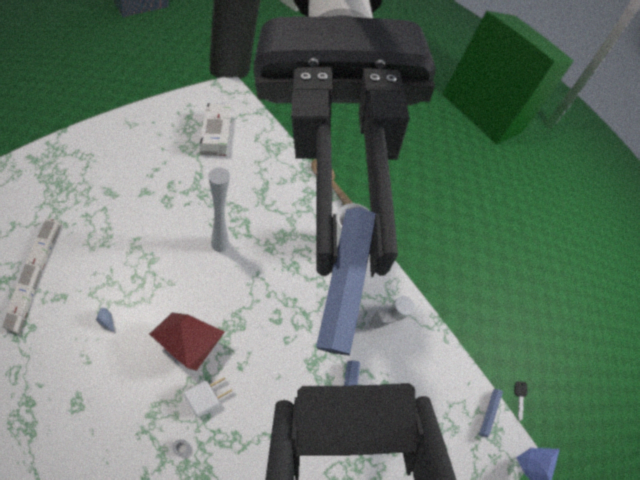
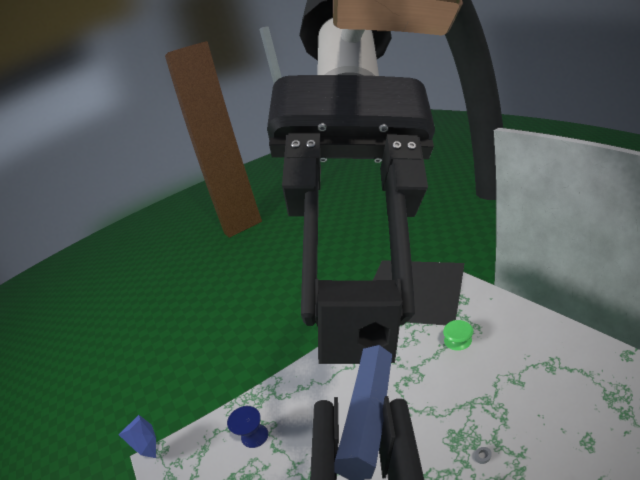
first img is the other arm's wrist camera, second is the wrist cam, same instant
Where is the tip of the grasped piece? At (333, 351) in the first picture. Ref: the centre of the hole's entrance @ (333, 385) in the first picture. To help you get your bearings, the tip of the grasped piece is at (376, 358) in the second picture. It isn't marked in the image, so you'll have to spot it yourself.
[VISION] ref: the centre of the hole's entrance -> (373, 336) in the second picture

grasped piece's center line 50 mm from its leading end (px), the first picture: (358, 227)
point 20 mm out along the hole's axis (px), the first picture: (332, 329)
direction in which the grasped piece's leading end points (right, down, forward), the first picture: [-0.21, 0.89, -0.40]
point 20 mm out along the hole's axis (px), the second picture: (379, 365)
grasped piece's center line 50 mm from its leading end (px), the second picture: (356, 455)
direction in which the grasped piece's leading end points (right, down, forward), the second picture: [0.24, -0.34, 0.91]
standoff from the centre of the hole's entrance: 12.3 mm
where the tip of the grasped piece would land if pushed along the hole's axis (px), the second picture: (373, 340)
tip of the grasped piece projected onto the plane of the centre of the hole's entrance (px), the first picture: (333, 386)

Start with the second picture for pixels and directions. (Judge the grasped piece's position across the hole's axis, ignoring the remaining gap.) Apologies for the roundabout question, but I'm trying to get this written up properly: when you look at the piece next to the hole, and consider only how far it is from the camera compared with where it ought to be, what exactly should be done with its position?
Move it closer to the camera

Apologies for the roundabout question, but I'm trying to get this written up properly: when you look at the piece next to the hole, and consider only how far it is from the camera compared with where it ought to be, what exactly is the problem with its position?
It's too far from the camera

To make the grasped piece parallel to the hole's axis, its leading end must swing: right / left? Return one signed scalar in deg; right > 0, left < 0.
-12

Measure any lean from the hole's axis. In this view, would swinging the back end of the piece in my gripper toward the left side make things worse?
Yes

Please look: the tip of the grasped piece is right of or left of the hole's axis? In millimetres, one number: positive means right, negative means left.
-0.6

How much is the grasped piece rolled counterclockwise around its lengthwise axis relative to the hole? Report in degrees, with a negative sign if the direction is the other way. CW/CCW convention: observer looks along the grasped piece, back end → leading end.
-6

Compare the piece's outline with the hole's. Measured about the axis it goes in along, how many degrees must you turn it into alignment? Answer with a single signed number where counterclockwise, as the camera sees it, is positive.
+6 degrees
